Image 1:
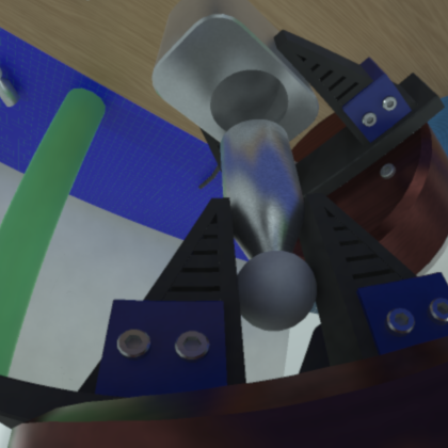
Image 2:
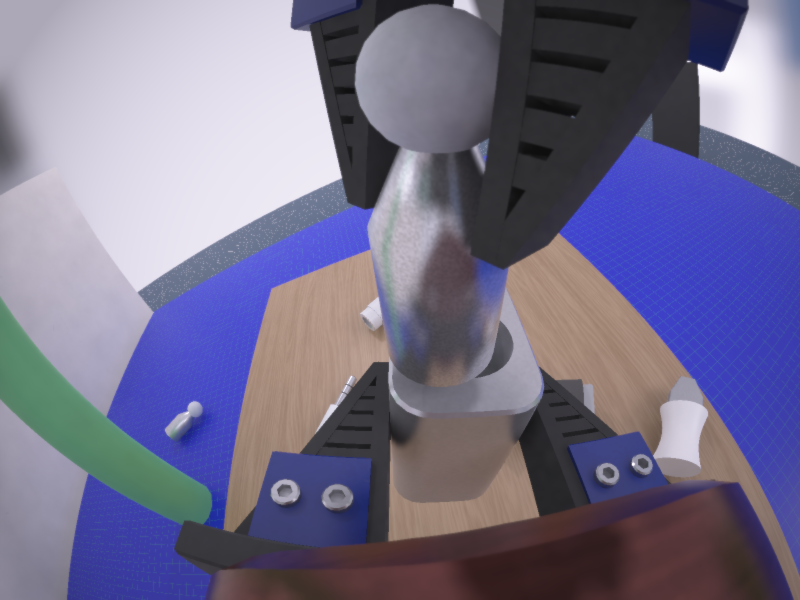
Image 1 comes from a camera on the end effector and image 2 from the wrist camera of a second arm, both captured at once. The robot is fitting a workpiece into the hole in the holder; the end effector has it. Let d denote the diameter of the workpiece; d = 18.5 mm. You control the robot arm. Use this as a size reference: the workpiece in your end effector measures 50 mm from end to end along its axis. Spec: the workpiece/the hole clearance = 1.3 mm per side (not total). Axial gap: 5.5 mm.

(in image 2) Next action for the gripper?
Swing the workpiece's tail end 3 degrees to the right and 6 degrees further from the camera, pivoting on its leading end. Move the workpiece 3.9 mm to the right and 8.0 mm further from the camera. Then push it straight in.
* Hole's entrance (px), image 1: (249, 105)
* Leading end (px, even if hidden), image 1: (254, 143)
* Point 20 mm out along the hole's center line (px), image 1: (259, 153)
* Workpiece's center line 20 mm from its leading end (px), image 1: (263, 204)
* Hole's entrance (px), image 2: (462, 337)
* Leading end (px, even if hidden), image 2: (440, 343)
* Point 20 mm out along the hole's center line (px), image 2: (476, 250)
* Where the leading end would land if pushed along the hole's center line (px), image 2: (438, 364)
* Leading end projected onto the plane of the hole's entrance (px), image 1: (251, 131)
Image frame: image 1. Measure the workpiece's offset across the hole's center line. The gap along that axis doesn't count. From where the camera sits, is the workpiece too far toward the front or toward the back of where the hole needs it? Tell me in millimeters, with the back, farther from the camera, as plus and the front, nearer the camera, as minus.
+8.9 mm
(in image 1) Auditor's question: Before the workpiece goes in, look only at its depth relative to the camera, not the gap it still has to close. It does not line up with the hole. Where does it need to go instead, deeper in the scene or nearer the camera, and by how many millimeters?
Nearer the camera, 8.9 mm
